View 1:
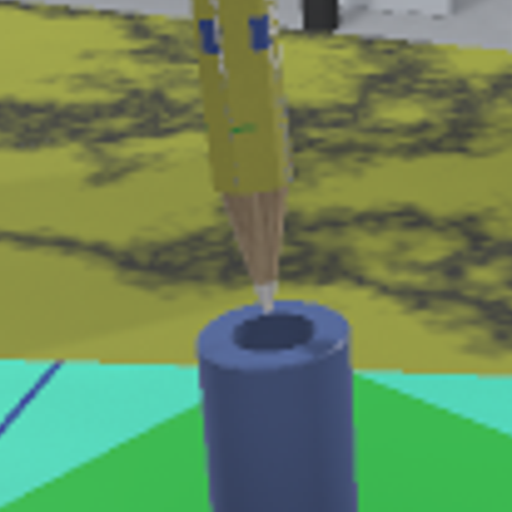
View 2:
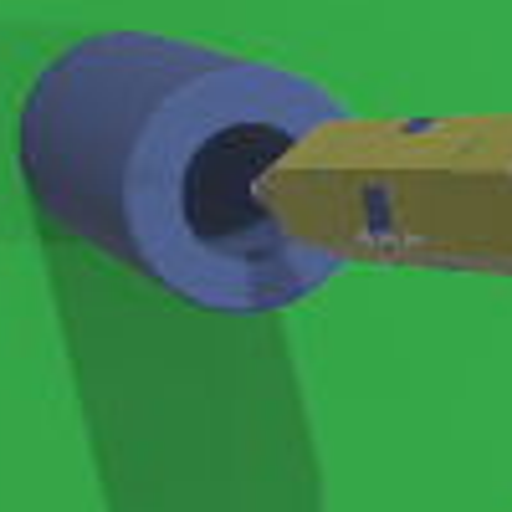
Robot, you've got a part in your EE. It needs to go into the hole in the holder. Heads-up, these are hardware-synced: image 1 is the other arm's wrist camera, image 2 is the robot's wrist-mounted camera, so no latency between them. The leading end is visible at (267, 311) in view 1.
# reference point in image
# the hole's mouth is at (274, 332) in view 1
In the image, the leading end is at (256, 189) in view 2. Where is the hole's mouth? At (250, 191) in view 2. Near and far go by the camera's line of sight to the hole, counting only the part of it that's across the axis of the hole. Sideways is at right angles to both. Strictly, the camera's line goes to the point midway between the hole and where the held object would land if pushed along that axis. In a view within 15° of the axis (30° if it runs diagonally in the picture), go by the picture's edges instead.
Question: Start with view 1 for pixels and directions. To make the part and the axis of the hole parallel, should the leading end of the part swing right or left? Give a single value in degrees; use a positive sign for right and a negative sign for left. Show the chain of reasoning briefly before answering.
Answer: Leading end at (267, 311)
30 mm back along its center line: (243, 87)
If it were straight, that would be at (253, 93)
The difference has a component of 10.5 px left
At about 8.36 px/mm, that's 10.5 / 8.36 = 1.3 mm
Its tail end leans asin(1.3 / 30) = 2° that way, so its leading end points right
So: -2

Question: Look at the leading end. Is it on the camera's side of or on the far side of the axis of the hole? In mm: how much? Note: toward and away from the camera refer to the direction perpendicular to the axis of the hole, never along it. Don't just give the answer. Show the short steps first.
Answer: View 1: leading end at (267, 311), hole at (274, 332)
View 2: leading end at (256, 189), hole at (250, 191)
Let g be the gap along the axis, d the offset away from view 1's camera, and s the offset to the right in view 1
s ≈ -0.6 mm
In view 1 it looks 2.7 mm out along the axis: 0.89 g + 0.45 d = 2.7
In view 2 it looks -0.4 mm across the axis (down is positive): -1.0 d + 0.09 s = -0.4
Solving: g = 2.9 mm, d = 0.3 mm
So: far side, 0.3 mm

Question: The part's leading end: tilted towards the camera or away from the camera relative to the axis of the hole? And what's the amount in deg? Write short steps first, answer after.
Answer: Leading end at (267, 311)
30 mm back along its center line: (243, 87)
If it were straight, that would be at (253, 93)
The difference has a component of 7.6 px away from the camera
At about 2.26 px/mm, that's 7.6 / 2.26 = 3.4 mm
Its tail end leans asin(3.4 / 30) = 7° that way, so its leading end points towards the camera
So: towards, 7 deg

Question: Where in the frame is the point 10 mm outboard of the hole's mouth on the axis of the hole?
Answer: (269, 262)

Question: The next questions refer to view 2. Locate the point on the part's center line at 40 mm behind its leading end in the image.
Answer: (456, 194)

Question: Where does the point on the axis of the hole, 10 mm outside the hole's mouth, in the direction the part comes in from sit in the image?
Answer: (289, 208)

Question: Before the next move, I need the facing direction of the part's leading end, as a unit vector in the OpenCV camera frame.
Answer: [-0.51, 0.00, 0.86]

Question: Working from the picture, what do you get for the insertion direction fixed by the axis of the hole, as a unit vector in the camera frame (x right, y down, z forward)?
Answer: [-0.49, -0.12, 0.86]

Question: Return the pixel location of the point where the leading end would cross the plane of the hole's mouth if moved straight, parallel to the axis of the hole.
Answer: (245, 184)

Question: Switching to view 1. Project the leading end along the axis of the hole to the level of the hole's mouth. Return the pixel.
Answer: (269, 331)
